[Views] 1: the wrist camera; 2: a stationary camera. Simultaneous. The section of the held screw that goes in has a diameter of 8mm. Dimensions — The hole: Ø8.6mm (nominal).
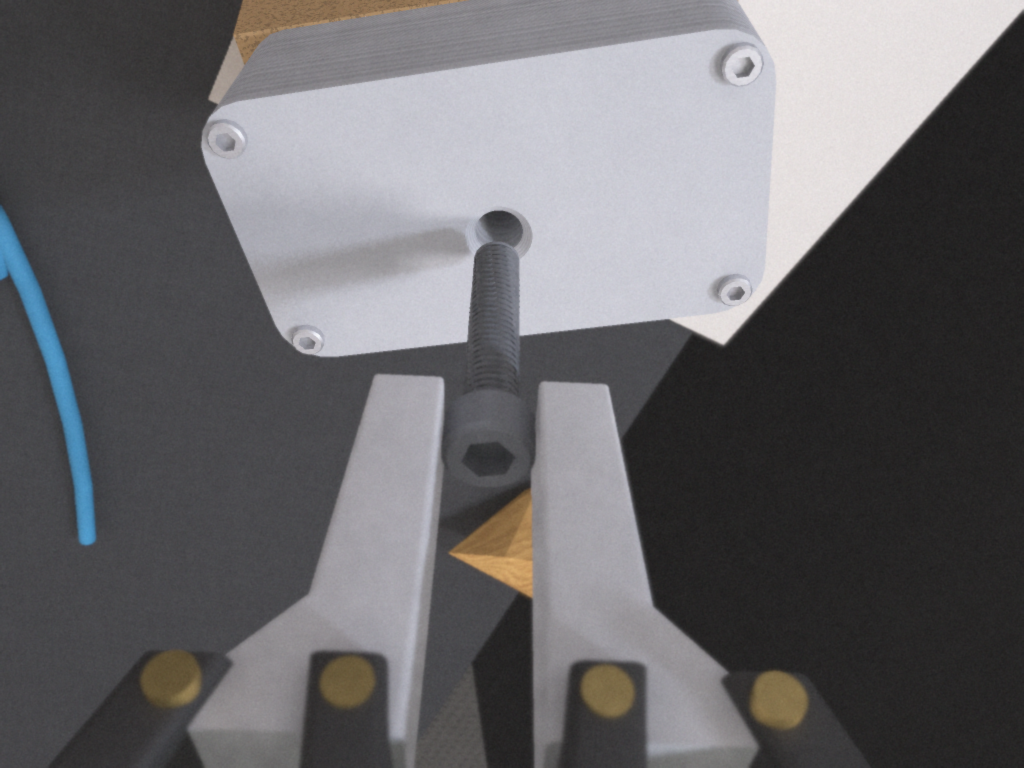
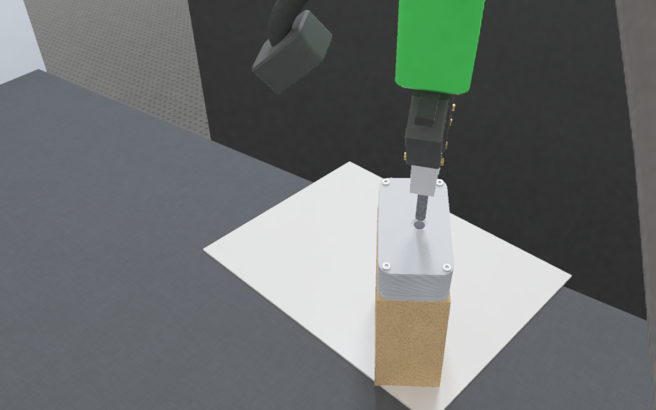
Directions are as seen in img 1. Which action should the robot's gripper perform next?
It's lined up and straight, so guide it straight in.
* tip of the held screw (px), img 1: [496, 259]
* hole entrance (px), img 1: [498, 236]
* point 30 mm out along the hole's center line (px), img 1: [494, 342]
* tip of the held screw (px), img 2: [420, 217]
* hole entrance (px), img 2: [419, 223]
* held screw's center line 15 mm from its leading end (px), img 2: [422, 203]
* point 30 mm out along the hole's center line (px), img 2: [422, 196]
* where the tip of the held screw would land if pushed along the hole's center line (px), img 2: [419, 223]
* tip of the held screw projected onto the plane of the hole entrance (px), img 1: [497, 236]
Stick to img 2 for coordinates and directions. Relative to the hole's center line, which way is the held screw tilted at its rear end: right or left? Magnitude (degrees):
0 deg
